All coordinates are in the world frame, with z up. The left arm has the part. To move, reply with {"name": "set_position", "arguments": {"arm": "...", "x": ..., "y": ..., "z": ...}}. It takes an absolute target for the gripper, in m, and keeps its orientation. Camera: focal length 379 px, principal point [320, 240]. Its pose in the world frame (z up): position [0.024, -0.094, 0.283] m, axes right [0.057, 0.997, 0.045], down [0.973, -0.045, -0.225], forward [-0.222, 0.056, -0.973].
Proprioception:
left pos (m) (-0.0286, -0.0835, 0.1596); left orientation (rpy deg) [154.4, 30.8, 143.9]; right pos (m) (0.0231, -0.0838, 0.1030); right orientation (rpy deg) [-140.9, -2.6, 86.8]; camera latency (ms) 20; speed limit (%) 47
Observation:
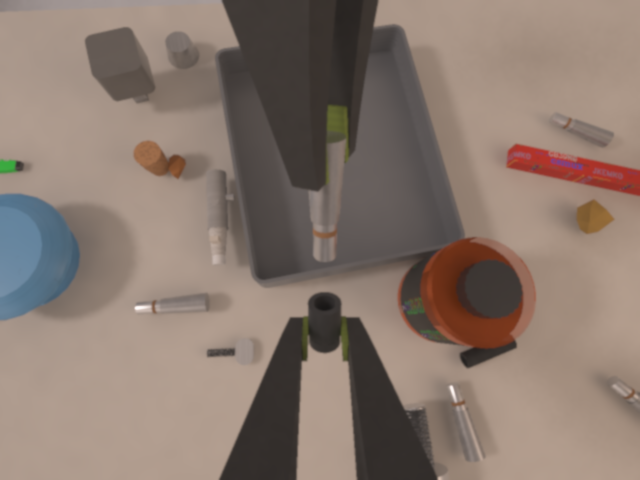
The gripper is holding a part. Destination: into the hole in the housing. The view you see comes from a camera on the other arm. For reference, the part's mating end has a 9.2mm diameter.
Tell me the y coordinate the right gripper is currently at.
-0.0838 m
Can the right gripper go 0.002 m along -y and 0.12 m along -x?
{"name": "set_position", "arguments": {"arm": "right", "x": -0.0969, "y": -0.0858, "z": 0.1030}}
